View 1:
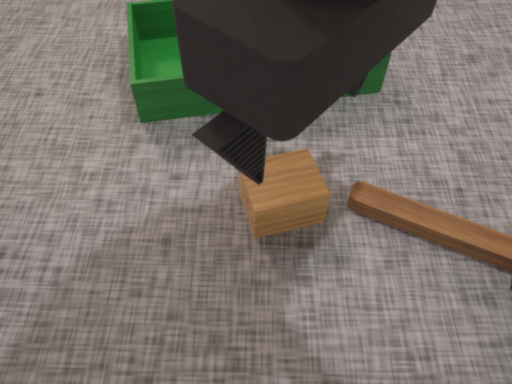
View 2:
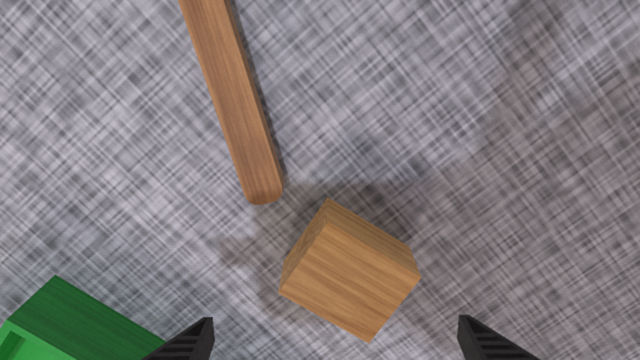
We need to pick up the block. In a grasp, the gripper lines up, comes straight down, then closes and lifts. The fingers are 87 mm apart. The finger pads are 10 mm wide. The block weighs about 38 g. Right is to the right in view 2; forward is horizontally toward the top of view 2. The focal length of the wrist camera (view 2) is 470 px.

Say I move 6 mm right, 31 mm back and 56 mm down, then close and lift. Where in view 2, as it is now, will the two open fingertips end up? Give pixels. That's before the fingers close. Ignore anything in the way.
(256, 313) and (433, 311)

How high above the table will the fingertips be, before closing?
16 mm

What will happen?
It slips out as the fingers close.

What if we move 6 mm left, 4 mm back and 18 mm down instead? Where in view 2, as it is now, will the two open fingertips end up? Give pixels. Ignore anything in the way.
(209, 309) and (428, 307)

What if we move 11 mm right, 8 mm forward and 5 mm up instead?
(241, 319) and (496, 316)

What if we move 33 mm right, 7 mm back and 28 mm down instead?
(308, 304) and (517, 302)

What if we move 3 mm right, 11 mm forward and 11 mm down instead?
(225, 286) and (459, 283)

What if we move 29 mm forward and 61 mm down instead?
(239, 194) and (427, 191)

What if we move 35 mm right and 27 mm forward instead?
(310, 260) and (568, 257)

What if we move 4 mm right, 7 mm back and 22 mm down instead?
(236, 311) and (451, 309)

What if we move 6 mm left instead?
(197, 328) and (441, 326)
